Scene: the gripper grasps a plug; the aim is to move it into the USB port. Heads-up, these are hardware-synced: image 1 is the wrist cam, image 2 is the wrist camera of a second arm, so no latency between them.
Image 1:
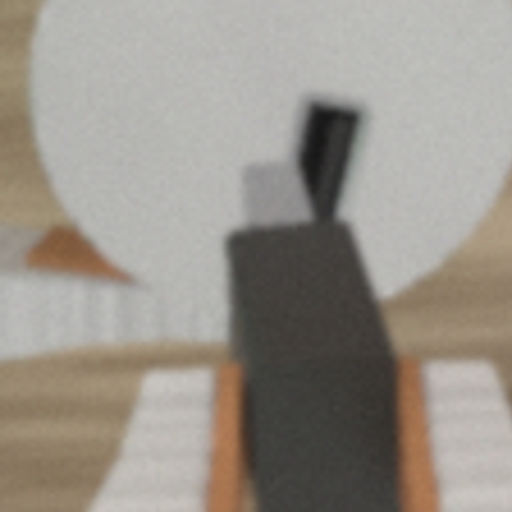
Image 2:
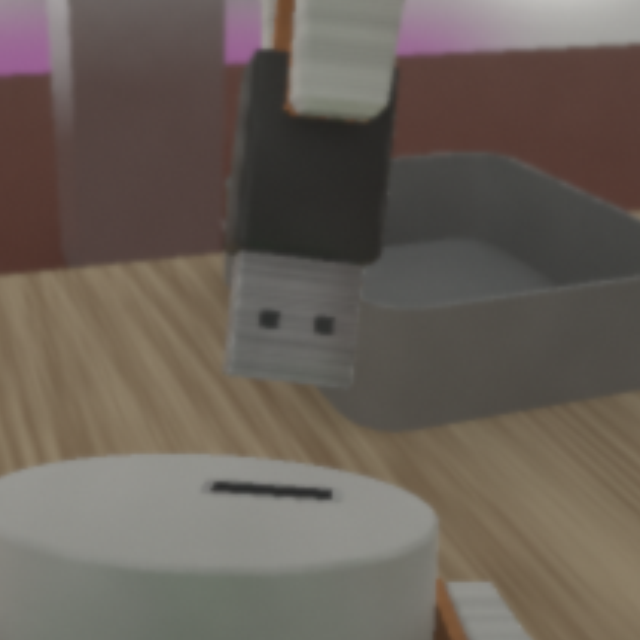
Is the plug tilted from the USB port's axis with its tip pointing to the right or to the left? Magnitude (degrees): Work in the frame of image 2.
Left, 3.5°

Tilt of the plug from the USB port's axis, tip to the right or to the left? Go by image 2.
Left

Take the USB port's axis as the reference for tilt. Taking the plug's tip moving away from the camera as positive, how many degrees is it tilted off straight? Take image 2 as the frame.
-6.1°

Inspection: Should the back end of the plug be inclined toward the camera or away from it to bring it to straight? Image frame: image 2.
The back end should be inclined 6.1° toward the camera.

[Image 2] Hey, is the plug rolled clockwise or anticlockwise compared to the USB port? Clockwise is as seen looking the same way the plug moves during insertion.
Anticlockwise

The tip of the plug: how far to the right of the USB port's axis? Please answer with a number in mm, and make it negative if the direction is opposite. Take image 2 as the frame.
1

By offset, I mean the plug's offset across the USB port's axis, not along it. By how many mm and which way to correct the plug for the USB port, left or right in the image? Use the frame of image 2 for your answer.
1 mm left

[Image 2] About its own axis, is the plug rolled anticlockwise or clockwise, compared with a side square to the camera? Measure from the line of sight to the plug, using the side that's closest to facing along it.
Anticlockwise

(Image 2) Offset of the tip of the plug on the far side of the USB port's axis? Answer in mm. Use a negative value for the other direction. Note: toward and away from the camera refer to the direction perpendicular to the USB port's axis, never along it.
-5

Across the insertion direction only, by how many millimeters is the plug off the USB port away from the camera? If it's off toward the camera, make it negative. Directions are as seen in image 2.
-5 mm
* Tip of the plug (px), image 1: [271, 226]
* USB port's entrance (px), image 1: [321, 169]
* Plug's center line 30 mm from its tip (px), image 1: [327, 450]
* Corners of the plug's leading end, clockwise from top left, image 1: [241, 163], [295, 158], [299, 287], [247, 292]
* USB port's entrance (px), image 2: [271, 490]
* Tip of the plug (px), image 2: [285, 381]
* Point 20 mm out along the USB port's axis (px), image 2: [280, 296]
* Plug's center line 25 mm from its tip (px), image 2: [312, 125]
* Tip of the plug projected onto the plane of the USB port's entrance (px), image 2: [280, 502]
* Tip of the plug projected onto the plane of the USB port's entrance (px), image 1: [267, 172]

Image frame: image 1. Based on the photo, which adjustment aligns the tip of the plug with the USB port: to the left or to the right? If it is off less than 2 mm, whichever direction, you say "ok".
Right
